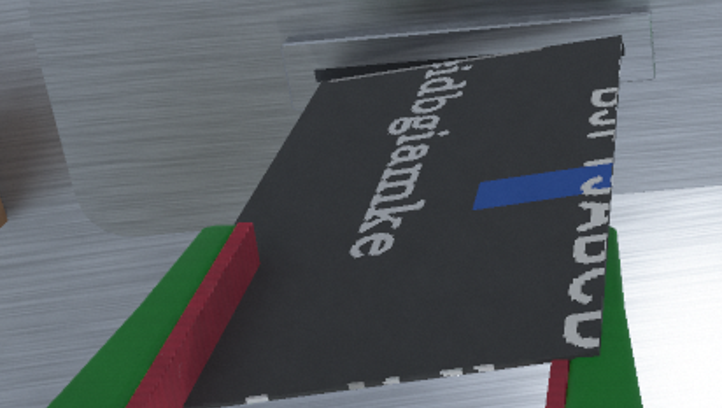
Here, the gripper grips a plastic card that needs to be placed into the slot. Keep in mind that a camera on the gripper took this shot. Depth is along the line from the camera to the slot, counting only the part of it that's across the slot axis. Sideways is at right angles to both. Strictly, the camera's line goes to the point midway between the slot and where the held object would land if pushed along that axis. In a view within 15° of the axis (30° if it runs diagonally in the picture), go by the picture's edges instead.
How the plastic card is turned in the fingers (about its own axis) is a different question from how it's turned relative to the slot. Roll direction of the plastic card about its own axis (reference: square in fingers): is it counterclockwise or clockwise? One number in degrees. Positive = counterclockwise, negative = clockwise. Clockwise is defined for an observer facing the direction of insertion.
10
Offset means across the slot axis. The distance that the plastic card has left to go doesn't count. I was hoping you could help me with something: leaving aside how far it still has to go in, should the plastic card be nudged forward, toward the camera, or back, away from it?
back
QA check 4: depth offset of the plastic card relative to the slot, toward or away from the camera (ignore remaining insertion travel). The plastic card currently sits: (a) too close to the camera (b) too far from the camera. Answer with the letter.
a
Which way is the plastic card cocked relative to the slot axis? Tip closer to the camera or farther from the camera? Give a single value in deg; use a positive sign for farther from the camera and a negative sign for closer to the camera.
-7
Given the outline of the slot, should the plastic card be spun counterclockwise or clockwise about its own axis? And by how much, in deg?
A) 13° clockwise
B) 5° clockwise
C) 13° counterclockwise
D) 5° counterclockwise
B
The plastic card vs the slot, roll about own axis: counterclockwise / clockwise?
counterclockwise
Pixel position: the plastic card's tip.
(470, 60)
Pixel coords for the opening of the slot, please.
(470, 62)
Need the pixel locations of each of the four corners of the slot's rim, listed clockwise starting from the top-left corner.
(314, 69), (623, 43), (624, 55), (316, 82)
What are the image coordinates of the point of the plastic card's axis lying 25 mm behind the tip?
(447, 126)
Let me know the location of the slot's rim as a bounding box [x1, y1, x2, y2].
[314, 43, 624, 82]
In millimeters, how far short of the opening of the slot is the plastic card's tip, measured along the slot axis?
3.6 mm
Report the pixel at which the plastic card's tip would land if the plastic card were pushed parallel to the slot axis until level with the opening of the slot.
(473, 54)
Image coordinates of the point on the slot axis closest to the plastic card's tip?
(467, 69)
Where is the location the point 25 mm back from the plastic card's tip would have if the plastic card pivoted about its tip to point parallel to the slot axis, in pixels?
(452, 109)
